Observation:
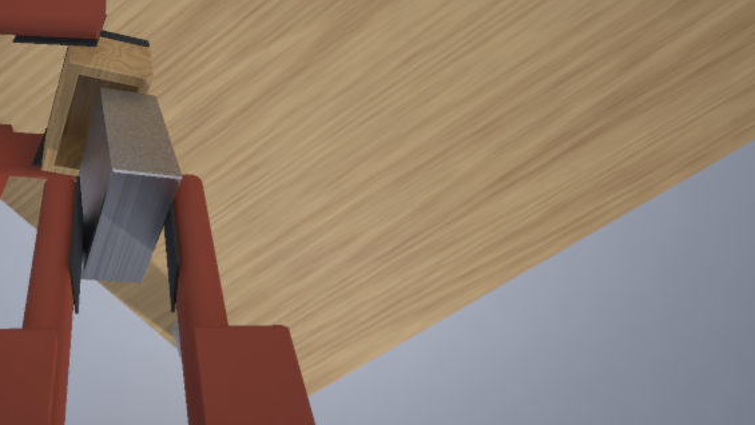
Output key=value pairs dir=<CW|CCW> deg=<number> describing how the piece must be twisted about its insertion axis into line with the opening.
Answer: dir=CW deg=2

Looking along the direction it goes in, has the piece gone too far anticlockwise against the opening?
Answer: Yes

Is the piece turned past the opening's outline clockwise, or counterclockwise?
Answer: counterclockwise

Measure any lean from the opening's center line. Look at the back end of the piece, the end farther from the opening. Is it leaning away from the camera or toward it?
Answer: Toward it

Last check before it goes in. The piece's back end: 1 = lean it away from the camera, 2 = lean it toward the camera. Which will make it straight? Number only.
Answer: 1

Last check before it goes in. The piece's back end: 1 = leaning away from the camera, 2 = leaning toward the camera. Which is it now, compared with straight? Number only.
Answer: 2

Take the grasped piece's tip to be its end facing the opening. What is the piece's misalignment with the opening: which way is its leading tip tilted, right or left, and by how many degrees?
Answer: Left, 5 degrees

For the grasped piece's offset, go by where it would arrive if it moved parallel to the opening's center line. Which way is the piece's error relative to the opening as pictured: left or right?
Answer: Right

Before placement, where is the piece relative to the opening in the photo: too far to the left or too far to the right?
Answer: It's too far to the right.

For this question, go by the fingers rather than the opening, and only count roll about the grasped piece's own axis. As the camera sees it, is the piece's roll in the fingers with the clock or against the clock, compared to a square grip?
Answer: with the clock

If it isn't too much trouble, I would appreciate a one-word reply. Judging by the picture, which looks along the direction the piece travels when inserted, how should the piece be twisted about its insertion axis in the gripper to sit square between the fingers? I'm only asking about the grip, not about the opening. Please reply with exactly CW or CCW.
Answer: CCW

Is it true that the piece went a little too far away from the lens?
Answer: Yes

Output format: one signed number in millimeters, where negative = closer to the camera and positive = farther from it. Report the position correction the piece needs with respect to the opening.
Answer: -1.9

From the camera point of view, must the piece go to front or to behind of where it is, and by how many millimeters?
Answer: To front, 1.9 mm
